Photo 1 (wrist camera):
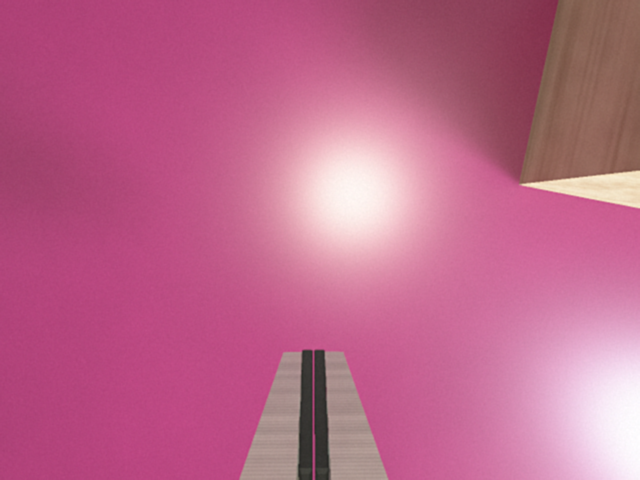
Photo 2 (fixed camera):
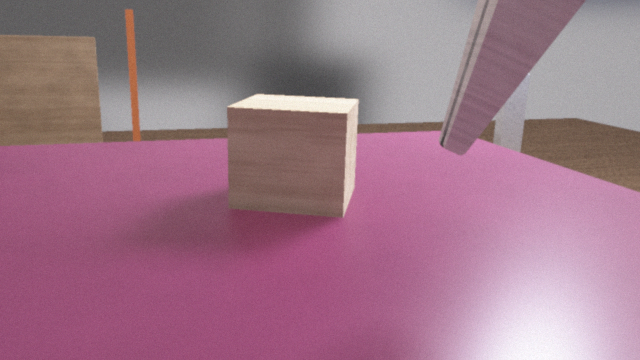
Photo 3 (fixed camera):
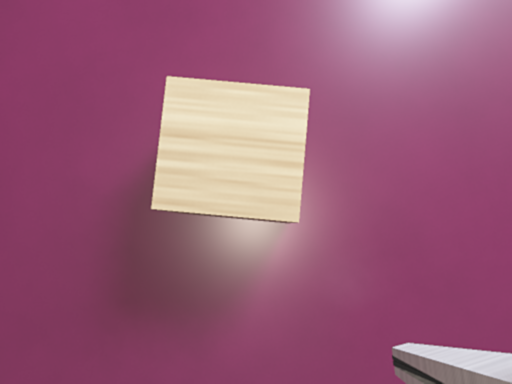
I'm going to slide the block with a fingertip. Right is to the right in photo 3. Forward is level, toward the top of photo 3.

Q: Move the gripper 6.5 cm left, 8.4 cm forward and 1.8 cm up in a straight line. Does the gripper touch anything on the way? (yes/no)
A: no
